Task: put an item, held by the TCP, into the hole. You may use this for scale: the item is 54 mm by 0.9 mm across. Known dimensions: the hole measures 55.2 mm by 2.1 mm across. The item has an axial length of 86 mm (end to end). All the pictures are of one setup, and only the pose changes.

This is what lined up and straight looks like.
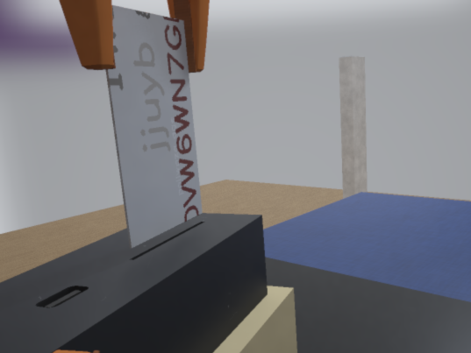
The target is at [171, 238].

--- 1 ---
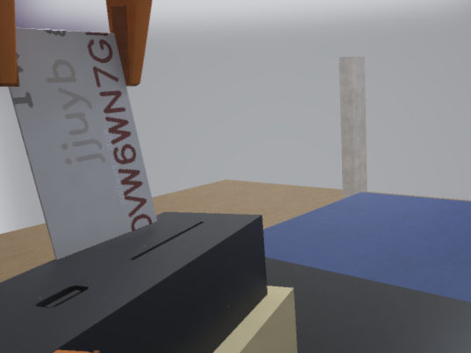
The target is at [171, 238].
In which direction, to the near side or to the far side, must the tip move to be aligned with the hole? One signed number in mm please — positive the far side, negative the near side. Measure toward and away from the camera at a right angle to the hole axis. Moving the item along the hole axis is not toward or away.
-9.1
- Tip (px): [112, 238]
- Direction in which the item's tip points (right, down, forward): [0.17, 0.97, 0.19]

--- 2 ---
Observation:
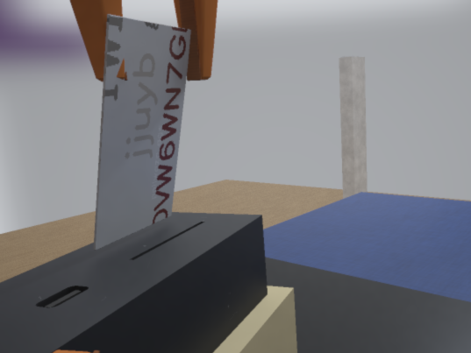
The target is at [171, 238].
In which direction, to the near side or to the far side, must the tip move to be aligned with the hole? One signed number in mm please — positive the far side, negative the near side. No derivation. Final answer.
-10.2
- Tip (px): [136, 231]
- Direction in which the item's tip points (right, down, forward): [-0.17, 0.94, 0.31]

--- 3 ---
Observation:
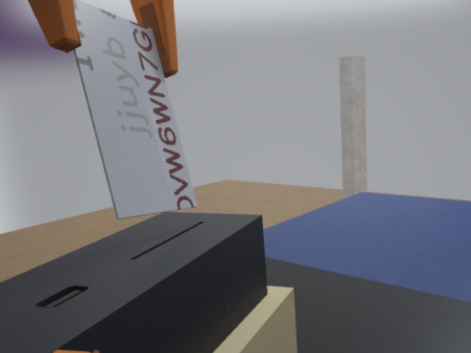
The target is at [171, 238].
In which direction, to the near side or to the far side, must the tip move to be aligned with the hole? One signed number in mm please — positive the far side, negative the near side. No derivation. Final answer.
0.6
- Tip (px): [162, 212]
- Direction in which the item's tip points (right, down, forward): [0.25, 0.97, -0.01]

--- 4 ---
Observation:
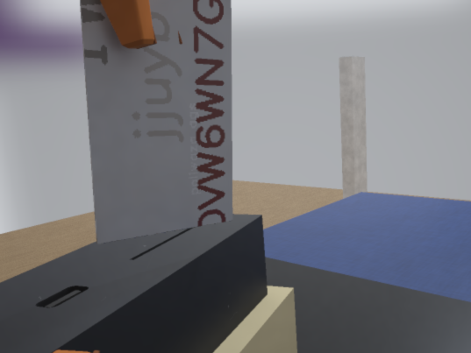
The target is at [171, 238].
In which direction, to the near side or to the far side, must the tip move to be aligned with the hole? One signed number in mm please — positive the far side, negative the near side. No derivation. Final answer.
28.3
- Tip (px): [171, 231]
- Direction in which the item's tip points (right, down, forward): [-0.02, 0.98, 0.22]

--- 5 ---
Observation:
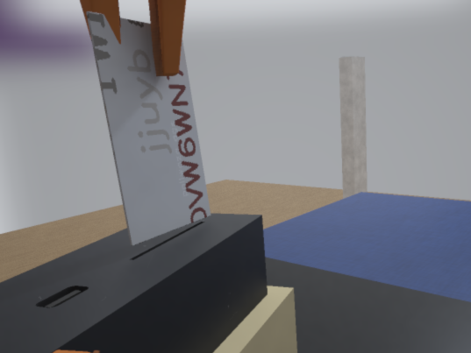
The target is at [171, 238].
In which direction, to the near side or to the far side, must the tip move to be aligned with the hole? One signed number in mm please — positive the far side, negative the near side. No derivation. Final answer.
-3.4
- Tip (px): [175, 229]
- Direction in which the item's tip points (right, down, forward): [0.13, 0.98, 0.16]

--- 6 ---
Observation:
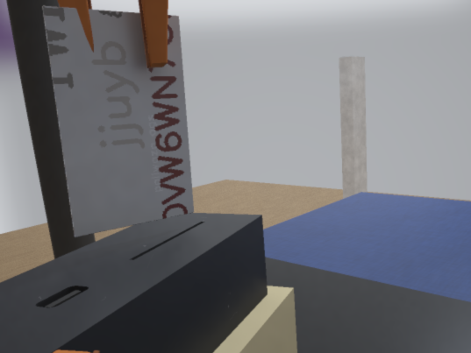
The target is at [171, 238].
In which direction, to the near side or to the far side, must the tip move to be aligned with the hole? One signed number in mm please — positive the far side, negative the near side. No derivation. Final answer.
-8.9
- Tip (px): [138, 223]
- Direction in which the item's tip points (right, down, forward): [0.03, 0.97, 0.24]

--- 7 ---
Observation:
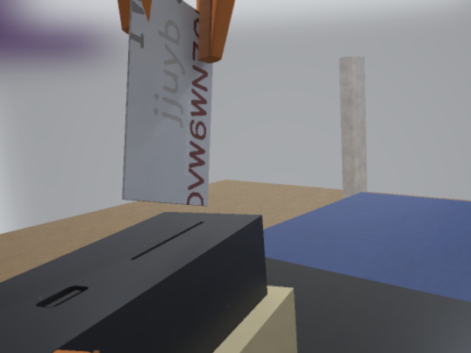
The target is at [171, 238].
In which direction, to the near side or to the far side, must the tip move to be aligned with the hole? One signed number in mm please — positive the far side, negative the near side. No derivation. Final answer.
2.6
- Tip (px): [169, 203]
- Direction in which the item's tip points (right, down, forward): [-0.03, 1.00, -0.03]
